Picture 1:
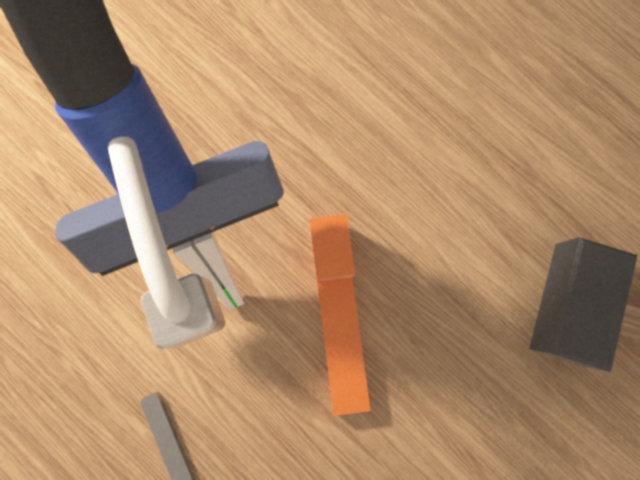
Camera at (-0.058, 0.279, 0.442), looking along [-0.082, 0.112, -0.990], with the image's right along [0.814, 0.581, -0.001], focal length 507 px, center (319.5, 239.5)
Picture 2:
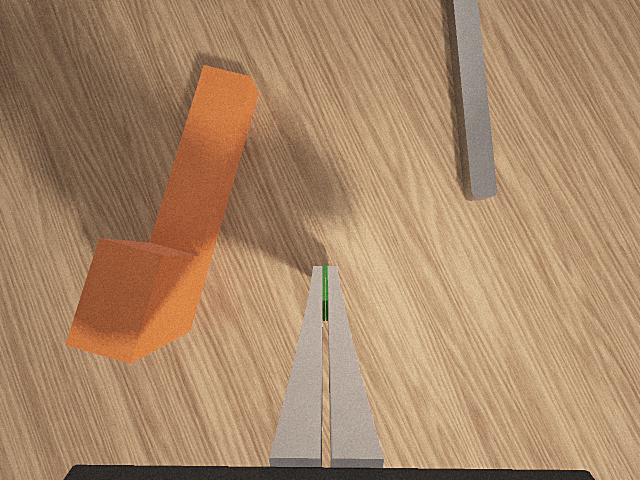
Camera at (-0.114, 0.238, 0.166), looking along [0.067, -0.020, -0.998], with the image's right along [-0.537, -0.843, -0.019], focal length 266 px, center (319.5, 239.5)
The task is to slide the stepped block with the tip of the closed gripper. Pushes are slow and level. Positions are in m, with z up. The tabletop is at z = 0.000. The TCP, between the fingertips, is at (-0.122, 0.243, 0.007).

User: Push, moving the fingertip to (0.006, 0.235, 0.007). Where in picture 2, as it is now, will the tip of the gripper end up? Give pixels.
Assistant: (226, 93)

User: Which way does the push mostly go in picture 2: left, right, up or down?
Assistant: up

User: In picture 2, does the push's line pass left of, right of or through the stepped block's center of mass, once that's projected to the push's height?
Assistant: Right of it

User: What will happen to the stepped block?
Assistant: It slides, and turns counterclockwise by about 10° (seen from above).

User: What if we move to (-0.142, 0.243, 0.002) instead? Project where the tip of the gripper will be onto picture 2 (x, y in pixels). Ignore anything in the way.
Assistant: (343, 302)

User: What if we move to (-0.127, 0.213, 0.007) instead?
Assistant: (372, 254)

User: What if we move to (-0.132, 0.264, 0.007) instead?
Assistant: (303, 308)
